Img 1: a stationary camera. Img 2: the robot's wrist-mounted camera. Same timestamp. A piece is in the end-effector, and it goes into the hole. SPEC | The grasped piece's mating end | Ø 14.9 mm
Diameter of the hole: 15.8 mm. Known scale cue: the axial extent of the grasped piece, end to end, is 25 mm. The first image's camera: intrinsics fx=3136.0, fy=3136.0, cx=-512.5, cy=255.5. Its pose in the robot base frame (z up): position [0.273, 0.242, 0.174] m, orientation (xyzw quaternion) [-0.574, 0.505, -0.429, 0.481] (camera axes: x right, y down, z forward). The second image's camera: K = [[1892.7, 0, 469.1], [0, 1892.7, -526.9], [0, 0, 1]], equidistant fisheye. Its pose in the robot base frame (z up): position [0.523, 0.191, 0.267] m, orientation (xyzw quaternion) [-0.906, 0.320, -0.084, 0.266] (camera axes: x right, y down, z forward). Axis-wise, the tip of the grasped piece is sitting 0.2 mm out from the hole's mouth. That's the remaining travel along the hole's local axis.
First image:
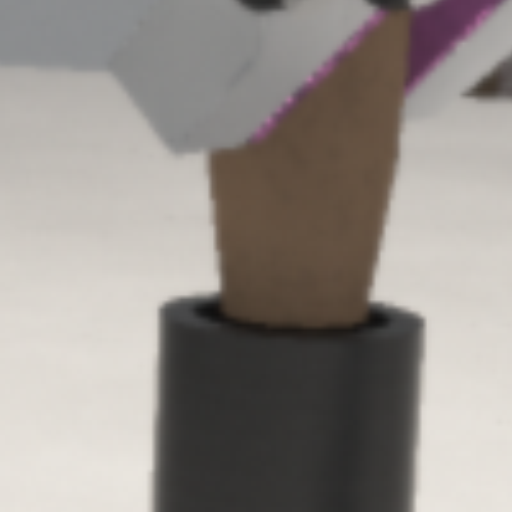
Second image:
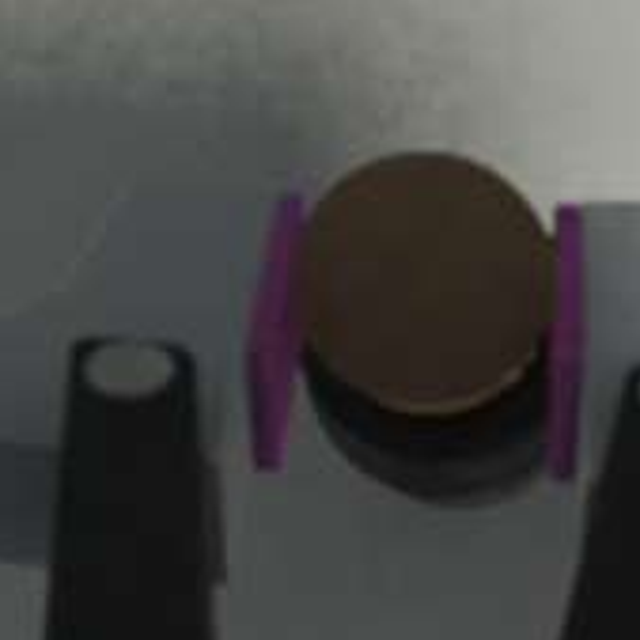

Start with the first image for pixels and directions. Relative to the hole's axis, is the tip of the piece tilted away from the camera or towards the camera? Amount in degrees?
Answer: 0.1 degrees towards
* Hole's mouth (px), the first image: (291, 314)
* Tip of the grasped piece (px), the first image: (293, 313)
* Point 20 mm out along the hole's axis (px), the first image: (303, 69)
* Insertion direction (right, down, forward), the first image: [-0.01, 0.99, 0.17]
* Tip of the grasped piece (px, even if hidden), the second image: (437, 324)
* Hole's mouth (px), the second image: (437, 321)
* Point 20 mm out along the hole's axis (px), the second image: (426, 285)
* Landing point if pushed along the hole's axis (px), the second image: (437, 324)
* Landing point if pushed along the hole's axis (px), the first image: (293, 315)
